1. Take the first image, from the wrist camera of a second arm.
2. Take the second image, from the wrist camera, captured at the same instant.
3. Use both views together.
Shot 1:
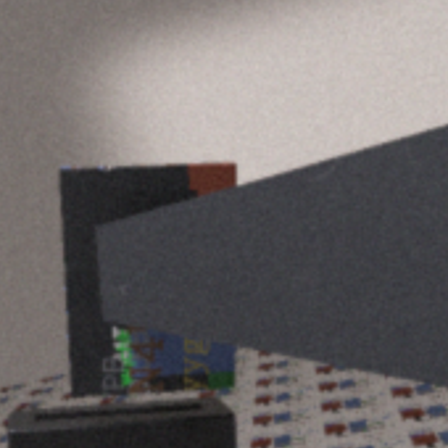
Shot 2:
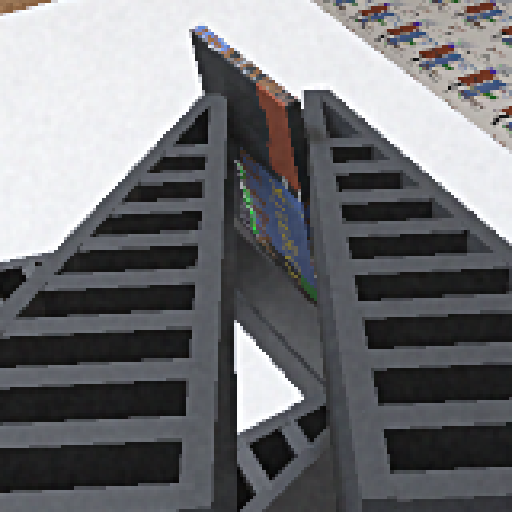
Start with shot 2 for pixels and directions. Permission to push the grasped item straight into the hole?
Not yet. Swing the grasped item's tail end 3.9° right and 2.4° to the far side, pivoting on its leading end. Move the grasped item 3.6 mm right and 7.3 mm to the far side. Then slide it straight in.

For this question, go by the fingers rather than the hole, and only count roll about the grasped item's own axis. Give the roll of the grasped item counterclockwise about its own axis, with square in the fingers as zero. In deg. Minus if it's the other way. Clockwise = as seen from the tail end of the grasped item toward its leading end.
+29.9
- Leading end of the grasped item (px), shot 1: x=153, y=391
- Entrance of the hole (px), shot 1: x=119, y=412
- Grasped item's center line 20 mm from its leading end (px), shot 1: x=150, y=254
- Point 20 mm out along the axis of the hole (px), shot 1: x=113, y=281
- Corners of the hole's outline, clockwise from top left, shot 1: x=34, y=414, x=199, y=403, x=204, y=409, x=35, y=421
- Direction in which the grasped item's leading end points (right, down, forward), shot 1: [0.03, 0.95, 0.31]
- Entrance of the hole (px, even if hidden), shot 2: x=301, y=240
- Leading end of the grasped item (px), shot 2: x=277, y=251
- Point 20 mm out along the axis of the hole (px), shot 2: x=291, y=127
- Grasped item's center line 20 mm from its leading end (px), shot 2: x=255, y=138
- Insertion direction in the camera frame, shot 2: [0.09, 0.87, 0.48]
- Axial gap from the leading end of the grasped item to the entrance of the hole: 4.5 mm
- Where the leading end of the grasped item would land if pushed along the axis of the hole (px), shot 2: x=279, y=276
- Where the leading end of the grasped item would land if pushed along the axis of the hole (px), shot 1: x=154, y=421
